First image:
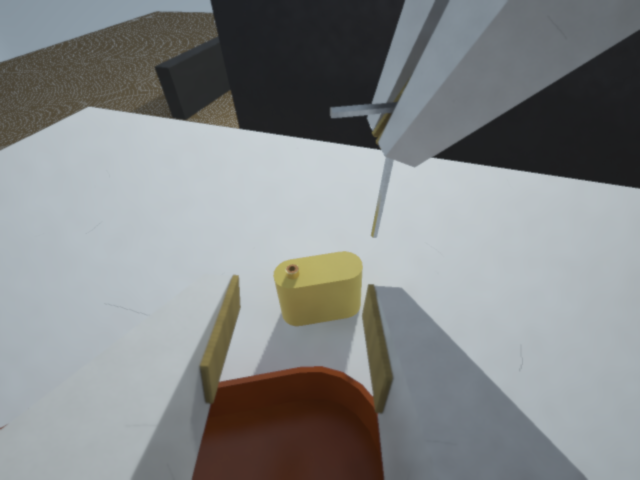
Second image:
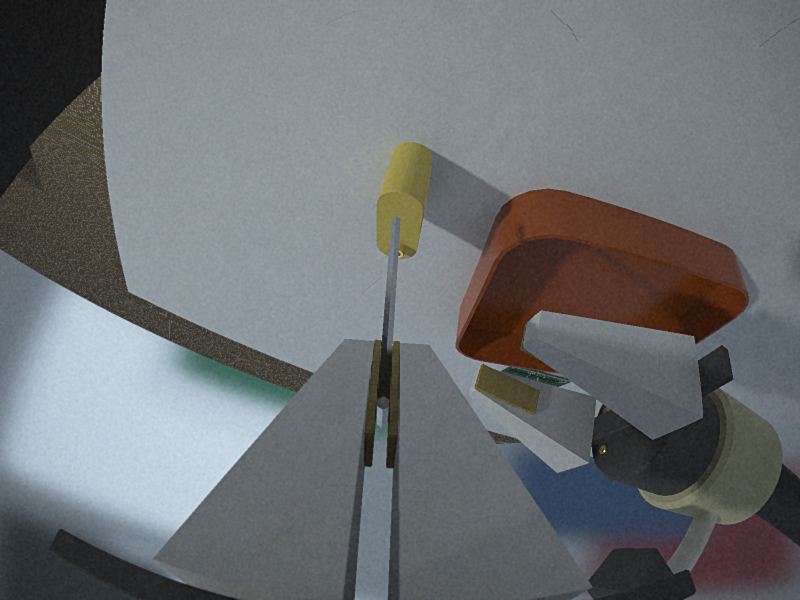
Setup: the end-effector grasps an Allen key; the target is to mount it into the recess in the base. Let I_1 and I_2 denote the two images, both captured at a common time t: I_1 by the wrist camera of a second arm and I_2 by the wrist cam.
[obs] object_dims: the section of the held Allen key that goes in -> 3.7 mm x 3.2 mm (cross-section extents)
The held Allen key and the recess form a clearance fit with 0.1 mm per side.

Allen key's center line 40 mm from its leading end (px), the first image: (387, 169)
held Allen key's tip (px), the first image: (374, 235)
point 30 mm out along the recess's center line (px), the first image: (284, 223)
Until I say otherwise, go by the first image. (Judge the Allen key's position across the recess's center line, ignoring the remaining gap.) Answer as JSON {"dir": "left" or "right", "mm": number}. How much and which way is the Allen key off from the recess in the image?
{"dir": "right", "mm": 40.8}
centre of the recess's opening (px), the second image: (396, 253)
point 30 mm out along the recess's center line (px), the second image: (384, 309)
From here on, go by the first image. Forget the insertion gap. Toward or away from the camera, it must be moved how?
Toward the camera
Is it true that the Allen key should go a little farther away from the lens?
No
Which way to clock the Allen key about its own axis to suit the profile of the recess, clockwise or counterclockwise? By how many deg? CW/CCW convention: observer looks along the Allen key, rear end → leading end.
Unclear from this view: probably between 5° clockwise and 28° counterclockwise. I'd look again from closer, or from another side.
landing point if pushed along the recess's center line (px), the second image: (403, 191)
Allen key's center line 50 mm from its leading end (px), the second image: (386, 349)
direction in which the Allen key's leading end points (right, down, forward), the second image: [0.05, -0.86, 0.51]
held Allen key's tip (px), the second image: (396, 219)
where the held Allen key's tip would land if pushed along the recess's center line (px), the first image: (372, 256)
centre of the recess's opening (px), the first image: (292, 268)
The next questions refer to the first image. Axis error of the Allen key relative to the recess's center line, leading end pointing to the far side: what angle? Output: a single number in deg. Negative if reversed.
7
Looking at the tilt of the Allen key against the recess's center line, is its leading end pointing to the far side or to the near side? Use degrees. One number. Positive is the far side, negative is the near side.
7
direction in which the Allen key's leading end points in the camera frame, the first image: [0.00, 0.63, 0.78]
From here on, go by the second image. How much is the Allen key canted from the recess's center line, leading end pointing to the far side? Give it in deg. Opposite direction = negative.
3
